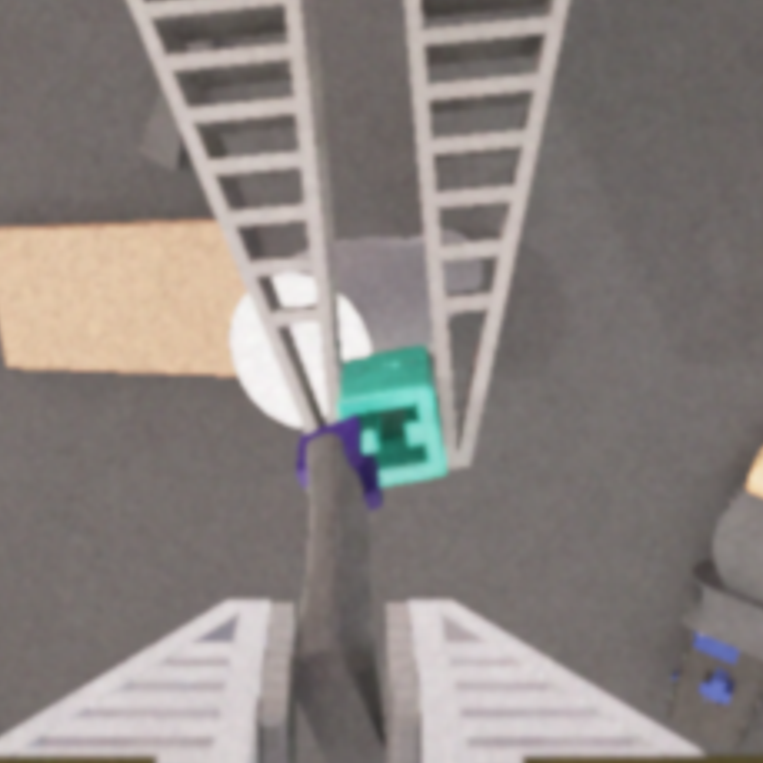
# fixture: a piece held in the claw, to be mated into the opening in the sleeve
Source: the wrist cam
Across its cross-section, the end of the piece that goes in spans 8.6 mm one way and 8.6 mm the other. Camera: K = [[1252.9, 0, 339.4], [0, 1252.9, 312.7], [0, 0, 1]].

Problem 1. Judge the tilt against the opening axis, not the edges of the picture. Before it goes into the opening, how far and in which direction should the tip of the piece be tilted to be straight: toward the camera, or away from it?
2° toward the camera
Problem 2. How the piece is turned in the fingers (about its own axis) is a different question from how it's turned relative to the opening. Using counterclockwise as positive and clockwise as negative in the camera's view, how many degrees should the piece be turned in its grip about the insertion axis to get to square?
-23°
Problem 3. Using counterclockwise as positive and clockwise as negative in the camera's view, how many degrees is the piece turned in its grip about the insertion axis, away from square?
+23°
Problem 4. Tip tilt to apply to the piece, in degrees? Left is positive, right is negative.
-3°
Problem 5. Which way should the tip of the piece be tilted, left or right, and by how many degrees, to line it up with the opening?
Right, 3 degrees
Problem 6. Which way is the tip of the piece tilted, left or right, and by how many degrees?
Left, 3 degrees
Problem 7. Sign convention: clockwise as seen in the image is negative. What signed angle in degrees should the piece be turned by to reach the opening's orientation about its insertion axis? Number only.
-12
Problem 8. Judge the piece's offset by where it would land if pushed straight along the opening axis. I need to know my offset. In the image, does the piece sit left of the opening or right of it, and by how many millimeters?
Left of it, 7.4 mm
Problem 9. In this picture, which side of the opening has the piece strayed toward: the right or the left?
It has strayed toward the left.
